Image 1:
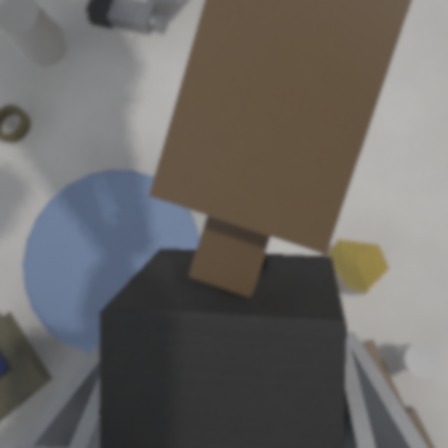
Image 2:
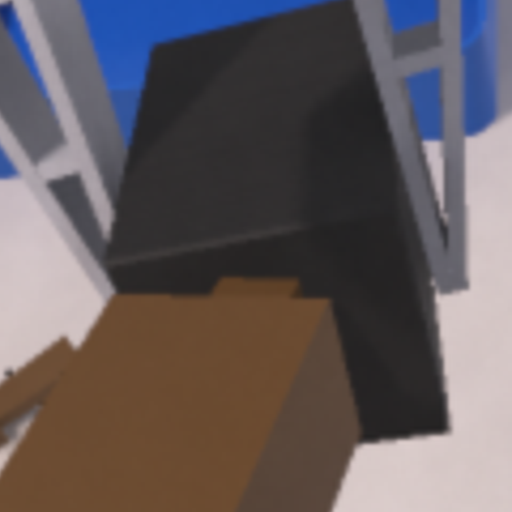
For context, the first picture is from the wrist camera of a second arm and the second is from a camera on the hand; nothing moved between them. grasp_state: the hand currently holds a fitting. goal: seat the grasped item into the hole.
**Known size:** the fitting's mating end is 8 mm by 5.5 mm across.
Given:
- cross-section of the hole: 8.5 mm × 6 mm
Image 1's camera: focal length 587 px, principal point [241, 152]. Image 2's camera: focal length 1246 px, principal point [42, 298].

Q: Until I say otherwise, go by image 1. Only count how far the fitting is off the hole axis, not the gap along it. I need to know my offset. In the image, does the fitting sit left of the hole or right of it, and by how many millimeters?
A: Left of it, 2.1 mm
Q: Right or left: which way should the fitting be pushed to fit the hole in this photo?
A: It should be pushed to the right.
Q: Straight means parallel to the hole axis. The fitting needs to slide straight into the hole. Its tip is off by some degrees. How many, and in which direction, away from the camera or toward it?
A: 3 degrees, away from the camera.
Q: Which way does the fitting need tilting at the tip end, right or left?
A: Right
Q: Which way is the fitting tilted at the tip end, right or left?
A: Left
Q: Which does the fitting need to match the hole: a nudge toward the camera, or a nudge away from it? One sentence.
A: It needs a nudge away from the camera.
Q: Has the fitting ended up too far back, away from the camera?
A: No
